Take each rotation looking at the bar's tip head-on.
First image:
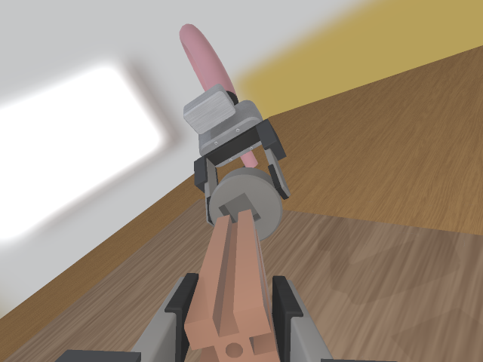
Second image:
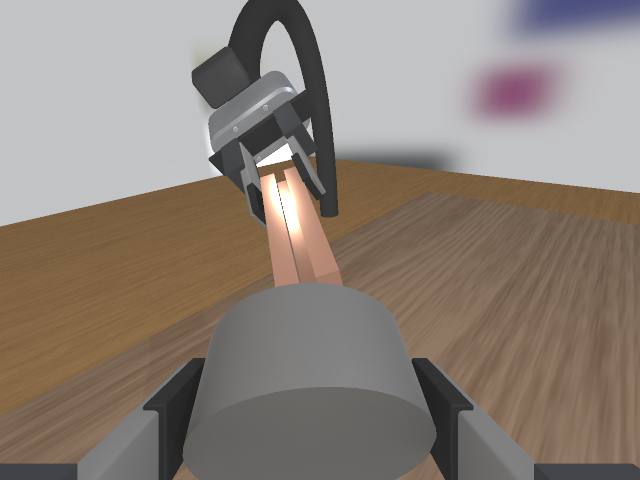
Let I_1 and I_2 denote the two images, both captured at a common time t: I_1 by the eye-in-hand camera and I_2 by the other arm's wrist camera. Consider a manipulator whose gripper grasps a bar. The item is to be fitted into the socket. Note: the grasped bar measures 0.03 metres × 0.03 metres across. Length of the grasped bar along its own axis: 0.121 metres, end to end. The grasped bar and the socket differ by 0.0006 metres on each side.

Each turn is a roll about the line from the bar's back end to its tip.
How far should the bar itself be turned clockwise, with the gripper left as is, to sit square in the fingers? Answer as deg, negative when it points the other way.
-17
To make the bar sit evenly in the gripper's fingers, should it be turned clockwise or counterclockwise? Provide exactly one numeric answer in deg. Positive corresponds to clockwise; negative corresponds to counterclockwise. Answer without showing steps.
-17
